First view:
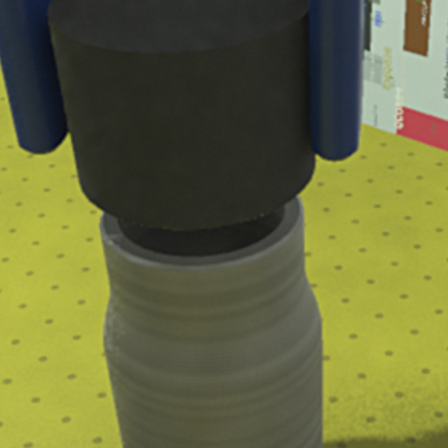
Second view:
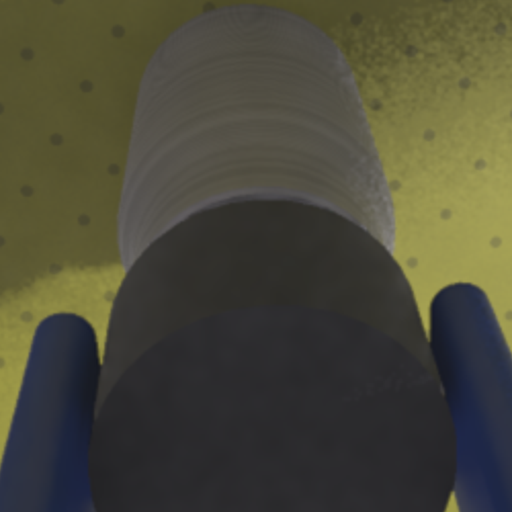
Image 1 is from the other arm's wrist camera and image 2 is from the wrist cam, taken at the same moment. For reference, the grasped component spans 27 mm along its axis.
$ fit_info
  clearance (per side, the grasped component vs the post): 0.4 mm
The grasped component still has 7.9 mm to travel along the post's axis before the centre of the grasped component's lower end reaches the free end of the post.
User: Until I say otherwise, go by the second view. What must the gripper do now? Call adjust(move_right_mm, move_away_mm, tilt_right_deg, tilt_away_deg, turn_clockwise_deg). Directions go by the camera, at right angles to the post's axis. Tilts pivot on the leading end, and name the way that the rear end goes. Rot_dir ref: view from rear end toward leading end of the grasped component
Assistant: adjust(0.1, 0.0, 0, 0, 0)
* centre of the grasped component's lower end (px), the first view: (197, 167)
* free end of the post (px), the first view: (201, 210)
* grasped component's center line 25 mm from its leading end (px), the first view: (182, 10)
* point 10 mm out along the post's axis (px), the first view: (196, 155)
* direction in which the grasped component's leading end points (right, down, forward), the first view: [0.03, 0.76, 0.65]
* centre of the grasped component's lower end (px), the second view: (265, 342)
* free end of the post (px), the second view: (263, 312)
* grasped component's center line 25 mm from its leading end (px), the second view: (273, 460)
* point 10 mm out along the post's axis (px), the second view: (266, 351)
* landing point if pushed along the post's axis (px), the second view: (262, 312)
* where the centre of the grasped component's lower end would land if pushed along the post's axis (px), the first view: (201, 210)
